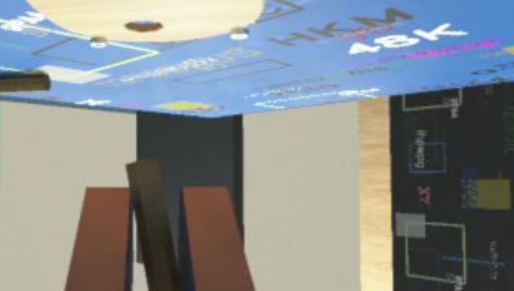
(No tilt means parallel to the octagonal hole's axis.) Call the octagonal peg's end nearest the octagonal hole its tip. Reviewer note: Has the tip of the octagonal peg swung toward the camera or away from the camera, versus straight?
The tip has swung 5° away from the camera.
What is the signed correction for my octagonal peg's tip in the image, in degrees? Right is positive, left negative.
11°
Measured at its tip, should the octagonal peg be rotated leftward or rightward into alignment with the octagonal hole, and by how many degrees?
Rightward, 11°
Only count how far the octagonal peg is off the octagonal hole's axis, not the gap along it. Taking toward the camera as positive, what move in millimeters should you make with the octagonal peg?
3.3 mm
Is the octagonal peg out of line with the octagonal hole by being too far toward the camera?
No
